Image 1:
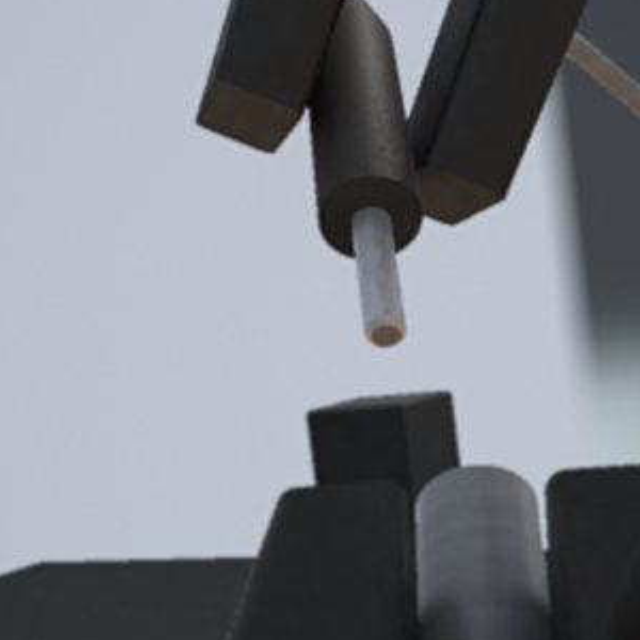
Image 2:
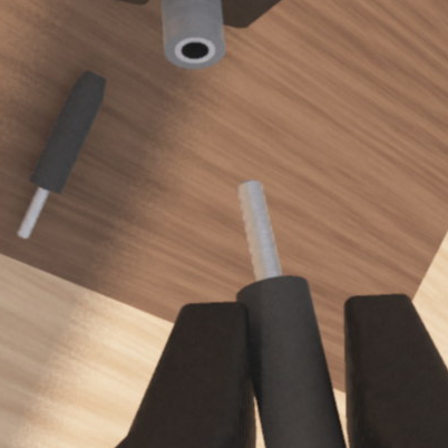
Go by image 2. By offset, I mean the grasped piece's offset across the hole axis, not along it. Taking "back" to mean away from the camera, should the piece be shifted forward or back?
forward

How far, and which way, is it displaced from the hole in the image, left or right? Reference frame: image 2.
6.6 mm right

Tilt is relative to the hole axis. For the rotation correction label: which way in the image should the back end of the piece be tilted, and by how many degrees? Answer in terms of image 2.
Left, 5°

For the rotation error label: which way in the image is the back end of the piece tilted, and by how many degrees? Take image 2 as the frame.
Right, 5°

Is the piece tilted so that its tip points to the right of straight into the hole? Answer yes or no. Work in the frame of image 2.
no
